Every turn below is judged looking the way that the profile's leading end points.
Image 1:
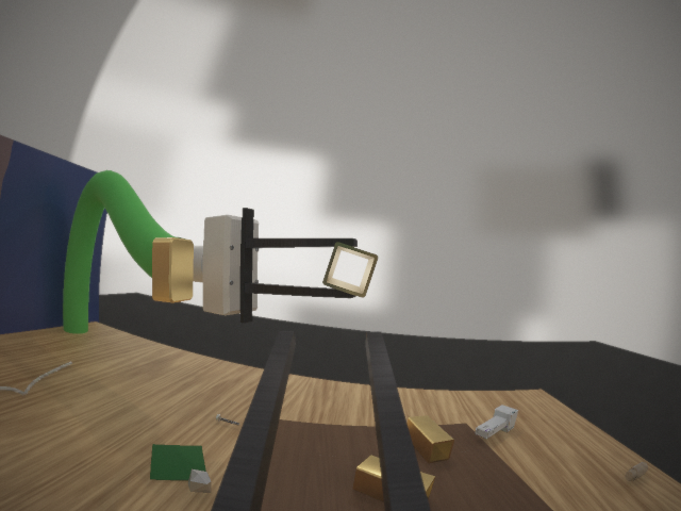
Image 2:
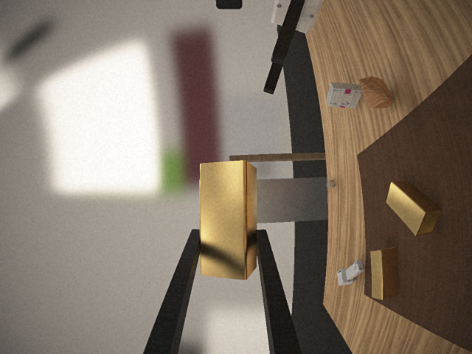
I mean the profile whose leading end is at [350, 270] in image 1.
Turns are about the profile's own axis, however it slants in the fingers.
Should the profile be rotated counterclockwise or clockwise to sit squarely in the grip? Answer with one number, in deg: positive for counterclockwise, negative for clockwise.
-17
